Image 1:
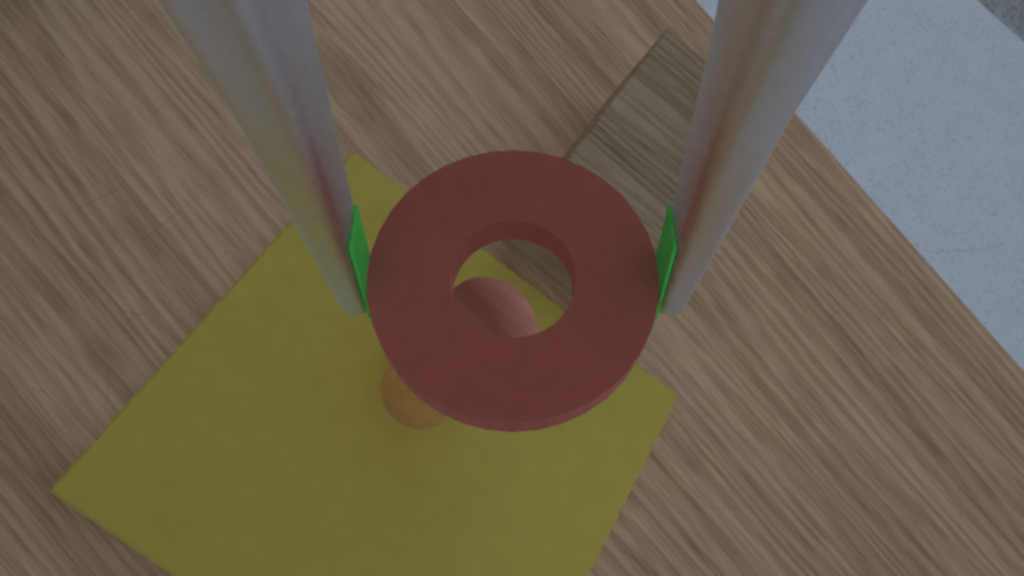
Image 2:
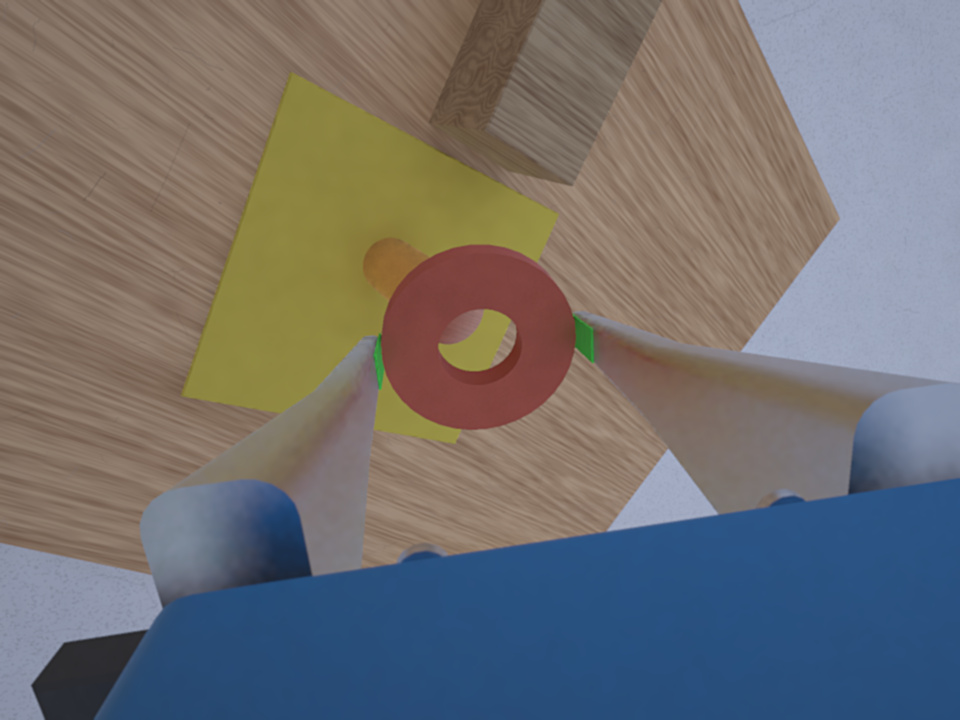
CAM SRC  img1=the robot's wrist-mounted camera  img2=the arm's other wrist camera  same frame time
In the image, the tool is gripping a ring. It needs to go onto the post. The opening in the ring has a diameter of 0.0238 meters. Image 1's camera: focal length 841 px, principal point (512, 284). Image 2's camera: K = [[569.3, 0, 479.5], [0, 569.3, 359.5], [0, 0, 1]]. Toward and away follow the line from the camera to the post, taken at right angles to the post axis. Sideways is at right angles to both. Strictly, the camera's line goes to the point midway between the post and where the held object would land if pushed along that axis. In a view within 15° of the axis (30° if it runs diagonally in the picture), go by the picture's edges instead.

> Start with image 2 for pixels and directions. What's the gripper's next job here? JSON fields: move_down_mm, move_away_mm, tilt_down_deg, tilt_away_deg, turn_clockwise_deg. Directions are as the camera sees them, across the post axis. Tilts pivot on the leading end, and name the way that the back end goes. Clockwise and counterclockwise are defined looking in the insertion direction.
{"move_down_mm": -1.5, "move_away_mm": 1.2, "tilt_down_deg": -15, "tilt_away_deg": 14, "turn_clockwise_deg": 0}
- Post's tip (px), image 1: (489, 324)
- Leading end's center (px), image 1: (512, 294)
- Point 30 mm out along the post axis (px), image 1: (541, 276)
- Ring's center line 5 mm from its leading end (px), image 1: (512, 284)
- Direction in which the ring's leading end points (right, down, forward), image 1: [0.00, 0.37, 0.93]
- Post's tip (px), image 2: (453, 312)
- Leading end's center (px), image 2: (476, 335)
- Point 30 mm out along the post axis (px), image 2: (499, 346)
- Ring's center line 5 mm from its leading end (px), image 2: (478, 342)
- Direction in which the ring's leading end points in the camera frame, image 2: [-0.13, -0.46, 0.88]
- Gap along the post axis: 19.8 mm
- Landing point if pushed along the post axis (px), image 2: (447, 313)
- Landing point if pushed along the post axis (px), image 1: (481, 324)
